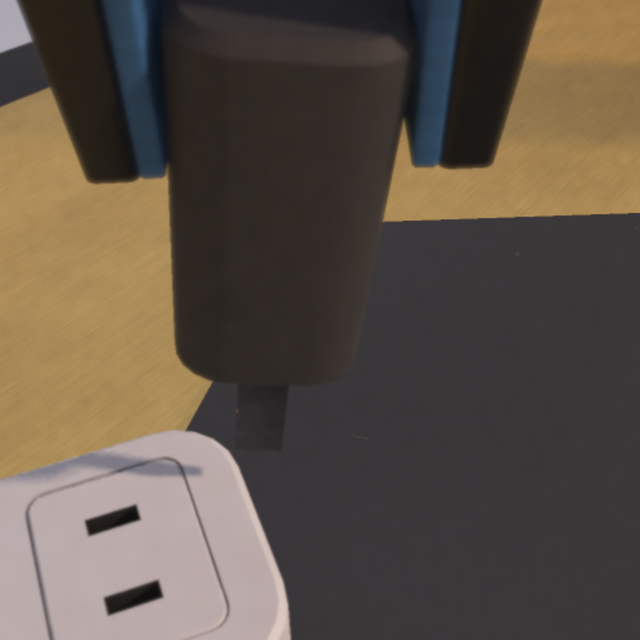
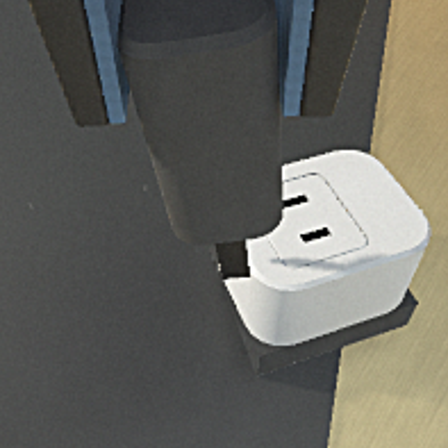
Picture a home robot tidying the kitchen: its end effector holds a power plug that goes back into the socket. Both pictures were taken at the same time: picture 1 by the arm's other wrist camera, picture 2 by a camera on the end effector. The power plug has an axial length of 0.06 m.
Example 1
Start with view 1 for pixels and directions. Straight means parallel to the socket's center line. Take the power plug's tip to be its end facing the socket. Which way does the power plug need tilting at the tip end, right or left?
Right
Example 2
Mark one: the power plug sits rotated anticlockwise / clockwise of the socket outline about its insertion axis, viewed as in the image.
clockwise
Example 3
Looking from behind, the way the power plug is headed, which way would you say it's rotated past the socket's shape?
Clockwise.
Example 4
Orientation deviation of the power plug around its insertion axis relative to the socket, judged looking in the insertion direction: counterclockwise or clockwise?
clockwise
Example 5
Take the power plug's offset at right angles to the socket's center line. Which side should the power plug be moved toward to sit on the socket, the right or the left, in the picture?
left
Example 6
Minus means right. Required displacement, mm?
22.9 mm
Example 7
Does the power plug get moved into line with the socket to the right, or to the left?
left
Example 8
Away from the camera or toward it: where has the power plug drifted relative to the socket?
Away from it
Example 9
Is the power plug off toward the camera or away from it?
away
